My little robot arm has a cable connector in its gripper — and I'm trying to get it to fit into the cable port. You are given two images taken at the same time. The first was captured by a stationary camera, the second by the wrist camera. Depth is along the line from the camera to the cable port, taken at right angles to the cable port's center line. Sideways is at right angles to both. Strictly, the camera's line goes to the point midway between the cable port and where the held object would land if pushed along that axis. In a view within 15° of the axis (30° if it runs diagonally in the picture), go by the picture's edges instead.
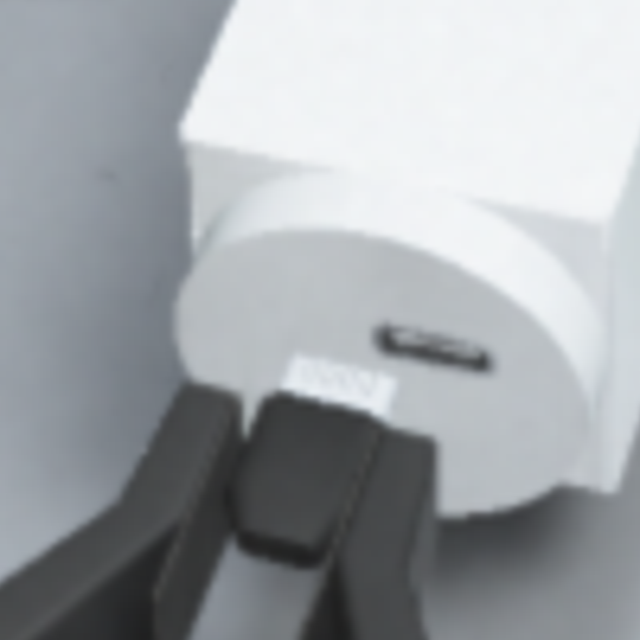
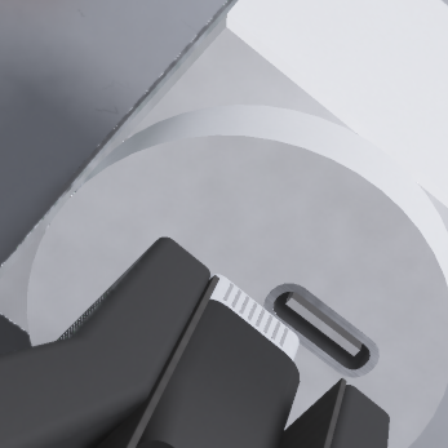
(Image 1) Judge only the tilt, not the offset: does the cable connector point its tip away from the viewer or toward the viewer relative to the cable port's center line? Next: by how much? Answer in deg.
0°
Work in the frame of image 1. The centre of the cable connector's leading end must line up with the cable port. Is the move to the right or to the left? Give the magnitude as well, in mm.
right, 10 mm
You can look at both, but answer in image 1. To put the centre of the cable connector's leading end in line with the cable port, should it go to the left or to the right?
right
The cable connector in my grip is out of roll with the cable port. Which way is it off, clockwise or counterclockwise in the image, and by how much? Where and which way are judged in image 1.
Clockwise, by 2°.
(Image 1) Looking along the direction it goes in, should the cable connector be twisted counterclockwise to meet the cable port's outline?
Yes.
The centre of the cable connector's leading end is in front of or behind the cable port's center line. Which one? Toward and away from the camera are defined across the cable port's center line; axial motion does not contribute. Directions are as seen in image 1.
behind
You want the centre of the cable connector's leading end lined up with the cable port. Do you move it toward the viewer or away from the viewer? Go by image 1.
toward
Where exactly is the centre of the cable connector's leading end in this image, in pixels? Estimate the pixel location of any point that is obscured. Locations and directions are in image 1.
(344, 375)
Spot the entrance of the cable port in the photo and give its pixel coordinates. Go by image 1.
(435, 350)
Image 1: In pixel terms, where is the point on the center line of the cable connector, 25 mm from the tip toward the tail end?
(284, 529)
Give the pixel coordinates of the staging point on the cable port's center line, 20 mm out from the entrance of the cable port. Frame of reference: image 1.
(390, 472)
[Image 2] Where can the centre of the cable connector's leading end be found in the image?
(249, 314)
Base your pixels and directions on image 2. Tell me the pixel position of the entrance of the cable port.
(322, 330)
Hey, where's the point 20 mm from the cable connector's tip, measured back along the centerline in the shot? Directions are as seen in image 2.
(202, 423)
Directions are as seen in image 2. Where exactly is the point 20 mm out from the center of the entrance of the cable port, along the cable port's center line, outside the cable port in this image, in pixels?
(289, 434)
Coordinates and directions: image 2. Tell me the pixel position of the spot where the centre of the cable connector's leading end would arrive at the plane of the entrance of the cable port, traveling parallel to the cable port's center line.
(262, 283)
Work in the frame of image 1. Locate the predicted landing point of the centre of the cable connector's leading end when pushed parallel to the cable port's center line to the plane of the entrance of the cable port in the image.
(360, 334)
